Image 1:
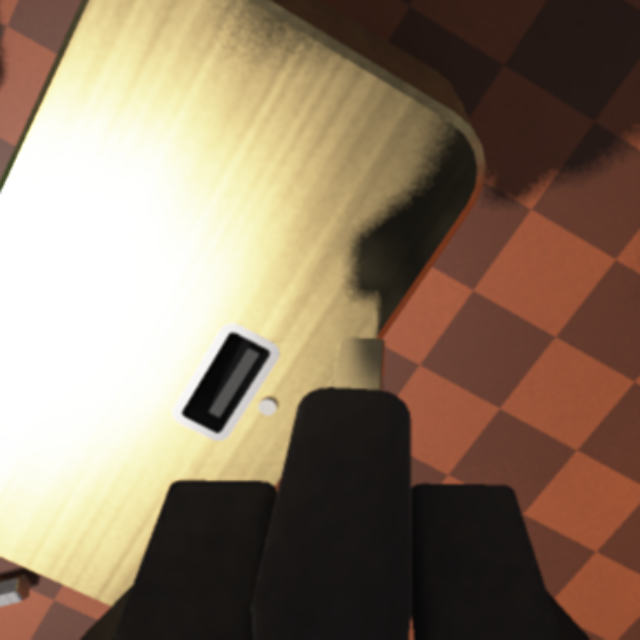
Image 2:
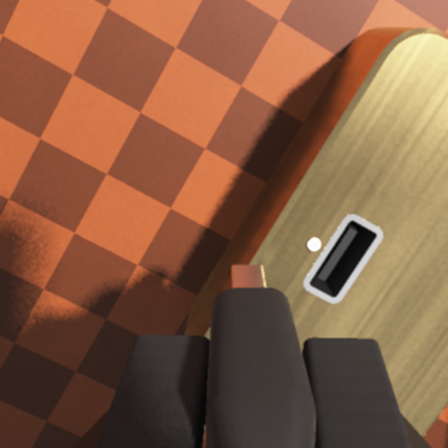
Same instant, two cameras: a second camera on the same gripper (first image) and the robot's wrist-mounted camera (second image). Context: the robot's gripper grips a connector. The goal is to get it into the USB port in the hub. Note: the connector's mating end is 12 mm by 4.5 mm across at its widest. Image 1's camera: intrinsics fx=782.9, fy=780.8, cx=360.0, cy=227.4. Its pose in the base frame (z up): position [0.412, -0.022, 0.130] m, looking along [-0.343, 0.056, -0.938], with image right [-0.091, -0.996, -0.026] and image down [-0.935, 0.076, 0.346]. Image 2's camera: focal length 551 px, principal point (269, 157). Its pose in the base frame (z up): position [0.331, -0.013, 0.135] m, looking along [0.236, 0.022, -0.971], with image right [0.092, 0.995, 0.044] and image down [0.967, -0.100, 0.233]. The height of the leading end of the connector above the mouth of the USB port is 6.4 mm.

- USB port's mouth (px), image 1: (225, 383)
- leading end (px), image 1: (361, 388)
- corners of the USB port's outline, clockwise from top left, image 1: (230, 329), (272, 351), (219, 434), (179, 414)
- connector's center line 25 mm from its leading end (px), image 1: (339, 585)
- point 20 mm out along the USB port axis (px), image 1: (181, 506)
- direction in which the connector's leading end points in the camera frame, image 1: [0.06, -0.37, 0.93]
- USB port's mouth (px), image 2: (342, 259)
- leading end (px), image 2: (246, 302)
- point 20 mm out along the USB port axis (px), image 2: (371, 327)
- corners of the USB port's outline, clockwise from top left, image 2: (350, 218), (378, 234), (335, 298), (308, 284)
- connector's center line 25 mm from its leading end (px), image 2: (255, 417)
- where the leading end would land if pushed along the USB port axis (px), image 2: (246, 282)
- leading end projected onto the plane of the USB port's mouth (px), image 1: (362, 356)

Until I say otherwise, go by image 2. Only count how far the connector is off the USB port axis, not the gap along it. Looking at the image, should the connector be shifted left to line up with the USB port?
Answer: No

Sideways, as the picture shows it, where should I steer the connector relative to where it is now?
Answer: Further right

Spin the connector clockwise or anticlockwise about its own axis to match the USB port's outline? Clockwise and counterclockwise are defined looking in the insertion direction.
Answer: clockwise

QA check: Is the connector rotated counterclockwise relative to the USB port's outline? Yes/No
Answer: Yes

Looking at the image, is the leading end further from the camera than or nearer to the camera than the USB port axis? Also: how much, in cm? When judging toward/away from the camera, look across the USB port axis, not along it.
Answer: further, 0.06 cm

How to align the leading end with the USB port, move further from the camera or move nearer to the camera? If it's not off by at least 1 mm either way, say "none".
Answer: none

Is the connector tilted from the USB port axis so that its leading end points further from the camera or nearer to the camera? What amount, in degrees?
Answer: further, 1 degree

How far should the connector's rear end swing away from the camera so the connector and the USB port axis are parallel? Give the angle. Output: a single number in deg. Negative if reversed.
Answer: 1

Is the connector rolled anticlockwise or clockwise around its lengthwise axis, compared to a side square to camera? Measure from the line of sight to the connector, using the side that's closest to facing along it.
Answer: clockwise

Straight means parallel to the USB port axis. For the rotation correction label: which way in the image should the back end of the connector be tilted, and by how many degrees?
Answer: Left, 2°

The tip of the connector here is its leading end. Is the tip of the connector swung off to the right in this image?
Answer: No.

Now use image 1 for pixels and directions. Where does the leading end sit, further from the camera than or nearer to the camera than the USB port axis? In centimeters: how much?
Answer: nearer, 0.66 cm

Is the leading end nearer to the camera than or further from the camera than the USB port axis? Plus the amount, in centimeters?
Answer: nearer, 0.66 cm

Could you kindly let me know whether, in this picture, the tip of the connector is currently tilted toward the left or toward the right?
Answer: The tip is tilted toward the right.

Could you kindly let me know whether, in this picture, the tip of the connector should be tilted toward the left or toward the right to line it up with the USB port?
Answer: The tip should be tilted toward the left.
